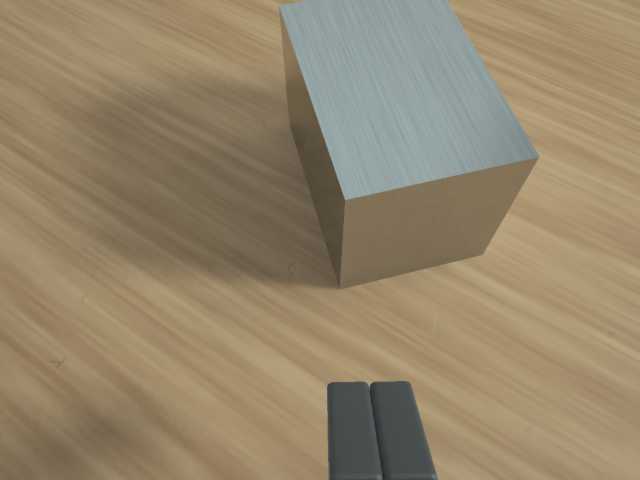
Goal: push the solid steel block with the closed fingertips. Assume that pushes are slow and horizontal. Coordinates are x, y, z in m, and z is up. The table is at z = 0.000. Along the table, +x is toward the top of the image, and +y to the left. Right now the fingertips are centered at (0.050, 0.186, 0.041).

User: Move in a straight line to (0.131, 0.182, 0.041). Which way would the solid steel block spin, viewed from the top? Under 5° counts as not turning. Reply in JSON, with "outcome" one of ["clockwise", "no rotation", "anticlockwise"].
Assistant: {"outcome": "clockwise"}
